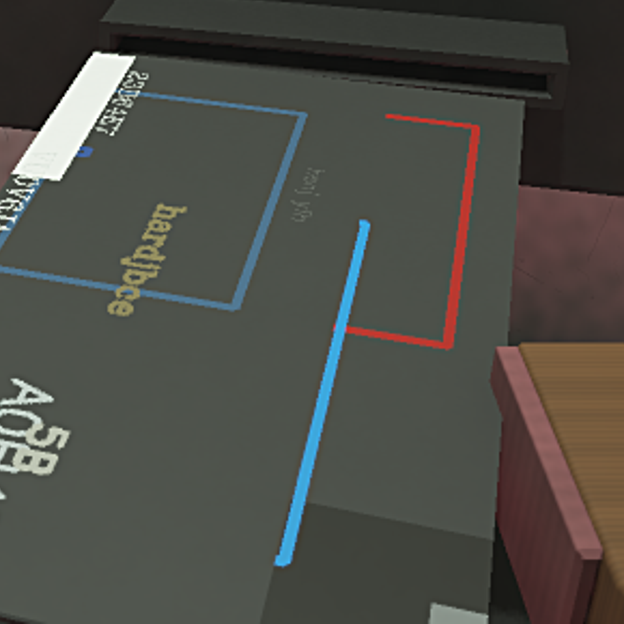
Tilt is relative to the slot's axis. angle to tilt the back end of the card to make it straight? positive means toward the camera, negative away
+4°
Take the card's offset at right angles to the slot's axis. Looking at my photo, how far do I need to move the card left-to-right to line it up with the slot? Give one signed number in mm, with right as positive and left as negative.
+2 mm
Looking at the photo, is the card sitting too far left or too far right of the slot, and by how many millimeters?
Too far left, 2 mm
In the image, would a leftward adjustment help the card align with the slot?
No
